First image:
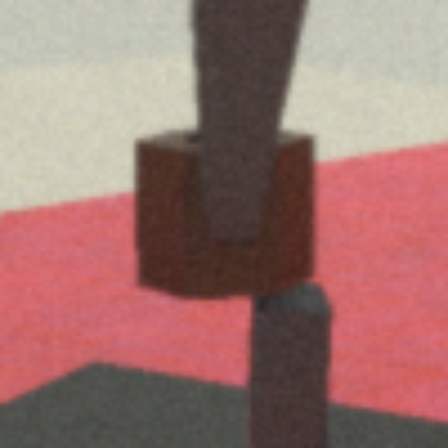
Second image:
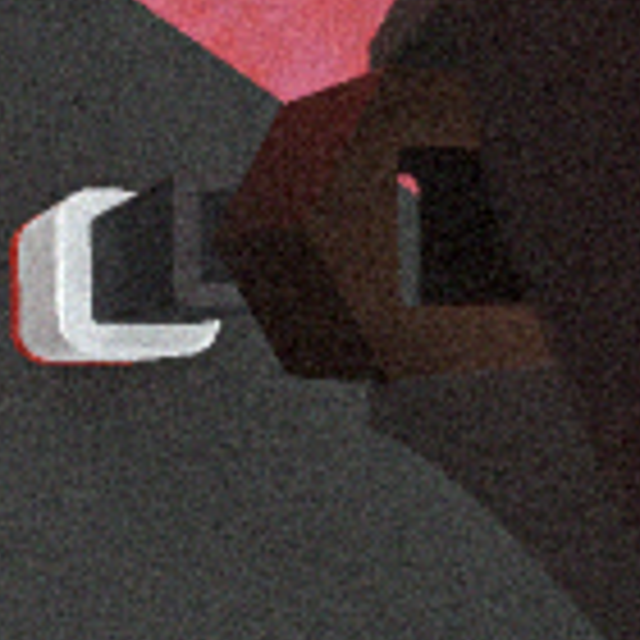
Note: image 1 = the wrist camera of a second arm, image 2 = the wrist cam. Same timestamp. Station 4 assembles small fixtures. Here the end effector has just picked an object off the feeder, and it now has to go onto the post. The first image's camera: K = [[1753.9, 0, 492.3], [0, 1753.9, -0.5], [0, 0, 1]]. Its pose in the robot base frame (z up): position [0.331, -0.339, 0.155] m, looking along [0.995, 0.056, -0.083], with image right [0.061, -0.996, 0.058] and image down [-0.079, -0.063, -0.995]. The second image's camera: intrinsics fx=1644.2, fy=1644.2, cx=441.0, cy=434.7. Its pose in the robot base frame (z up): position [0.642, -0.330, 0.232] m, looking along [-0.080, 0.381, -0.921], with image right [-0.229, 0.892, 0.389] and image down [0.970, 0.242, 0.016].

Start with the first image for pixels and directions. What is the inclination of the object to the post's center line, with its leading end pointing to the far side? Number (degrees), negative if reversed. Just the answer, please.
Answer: -2
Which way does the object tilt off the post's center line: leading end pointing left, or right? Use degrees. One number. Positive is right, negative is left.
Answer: 3
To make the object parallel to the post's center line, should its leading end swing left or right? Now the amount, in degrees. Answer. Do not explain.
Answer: 3° left
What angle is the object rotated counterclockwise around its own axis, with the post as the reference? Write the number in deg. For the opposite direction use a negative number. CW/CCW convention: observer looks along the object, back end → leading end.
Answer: 1
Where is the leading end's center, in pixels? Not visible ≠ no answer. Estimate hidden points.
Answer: (227, 282)
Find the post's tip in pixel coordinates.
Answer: (292, 288)
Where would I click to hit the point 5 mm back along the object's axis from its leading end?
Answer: (226, 252)
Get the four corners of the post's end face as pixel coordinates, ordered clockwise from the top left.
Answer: (258, 280), (320, 281), (327, 297), (263, 296)
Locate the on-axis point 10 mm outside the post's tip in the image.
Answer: (295, 229)
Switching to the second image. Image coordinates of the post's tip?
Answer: (244, 237)
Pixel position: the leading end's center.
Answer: (356, 242)
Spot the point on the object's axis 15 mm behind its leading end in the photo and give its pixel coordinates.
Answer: (423, 233)
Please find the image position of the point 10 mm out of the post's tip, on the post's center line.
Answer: (276, 226)
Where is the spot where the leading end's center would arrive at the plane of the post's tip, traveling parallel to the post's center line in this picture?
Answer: (352, 243)
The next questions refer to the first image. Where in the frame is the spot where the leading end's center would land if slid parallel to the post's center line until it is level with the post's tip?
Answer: (226, 288)
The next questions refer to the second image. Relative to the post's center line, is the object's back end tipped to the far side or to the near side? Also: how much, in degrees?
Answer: 2° to the far side
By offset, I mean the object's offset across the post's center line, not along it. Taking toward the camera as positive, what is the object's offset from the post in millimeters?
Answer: -10.2 mm
